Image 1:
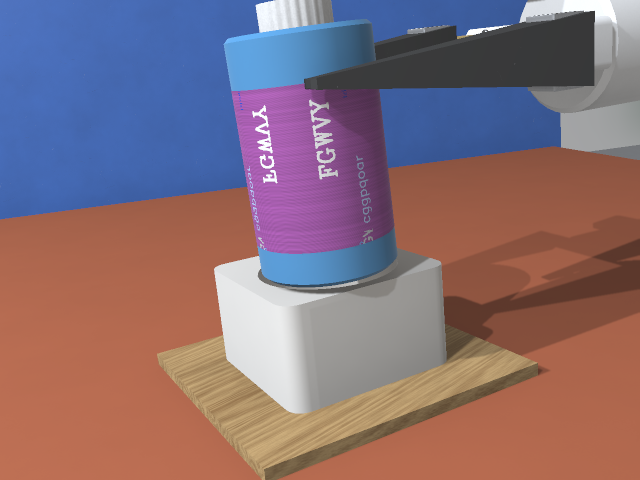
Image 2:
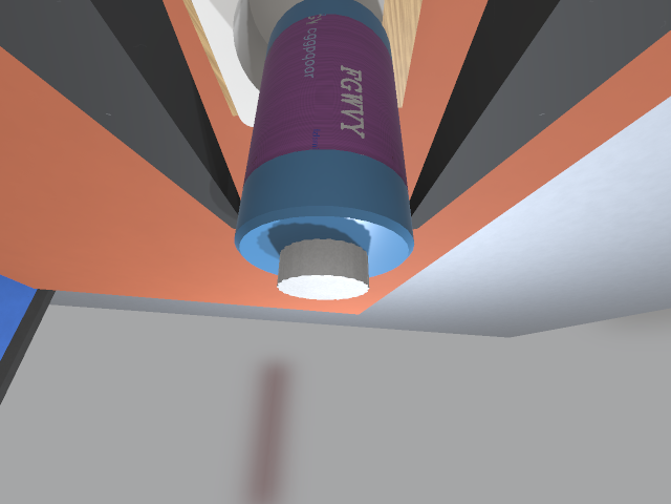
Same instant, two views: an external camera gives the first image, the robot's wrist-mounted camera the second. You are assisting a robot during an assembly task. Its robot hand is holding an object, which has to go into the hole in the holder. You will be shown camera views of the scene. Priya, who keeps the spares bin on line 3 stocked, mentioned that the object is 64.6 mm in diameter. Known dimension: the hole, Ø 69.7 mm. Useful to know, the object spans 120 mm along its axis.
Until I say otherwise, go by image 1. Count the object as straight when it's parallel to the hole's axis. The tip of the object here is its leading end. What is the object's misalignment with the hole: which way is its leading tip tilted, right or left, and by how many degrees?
Right, 2 degrees

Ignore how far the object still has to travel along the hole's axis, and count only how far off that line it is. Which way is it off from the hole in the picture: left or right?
Right

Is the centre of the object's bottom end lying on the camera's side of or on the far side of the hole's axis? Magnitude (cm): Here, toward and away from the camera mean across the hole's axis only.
Camera's side, 1.49 cm

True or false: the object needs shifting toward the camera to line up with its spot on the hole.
False

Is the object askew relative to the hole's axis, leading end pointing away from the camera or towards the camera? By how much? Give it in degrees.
Away, 1 deg

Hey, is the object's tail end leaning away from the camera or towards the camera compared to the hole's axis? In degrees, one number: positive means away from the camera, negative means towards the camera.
-1
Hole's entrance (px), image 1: [327, 266]
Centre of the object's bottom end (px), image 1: [329, 264]
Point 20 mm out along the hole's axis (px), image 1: [323, 227]
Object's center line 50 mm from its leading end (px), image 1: [315, 160]
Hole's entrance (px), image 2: [302, 52]
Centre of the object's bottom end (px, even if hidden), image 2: [328, 68]
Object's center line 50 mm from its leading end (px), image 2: [326, 140]
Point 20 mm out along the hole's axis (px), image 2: [299, 75]
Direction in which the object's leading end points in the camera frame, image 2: [0.02, -0.91, 0.41]
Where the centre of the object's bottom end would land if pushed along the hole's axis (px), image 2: [329, 62]
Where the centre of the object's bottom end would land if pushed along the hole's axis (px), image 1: [330, 275]

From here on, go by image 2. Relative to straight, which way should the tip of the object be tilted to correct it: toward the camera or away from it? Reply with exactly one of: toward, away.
away

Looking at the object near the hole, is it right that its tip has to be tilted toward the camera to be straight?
No

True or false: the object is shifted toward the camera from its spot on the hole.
False

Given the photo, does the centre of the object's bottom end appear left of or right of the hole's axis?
Right

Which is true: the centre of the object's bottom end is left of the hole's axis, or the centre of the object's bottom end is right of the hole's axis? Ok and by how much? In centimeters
Right, 1.46 cm
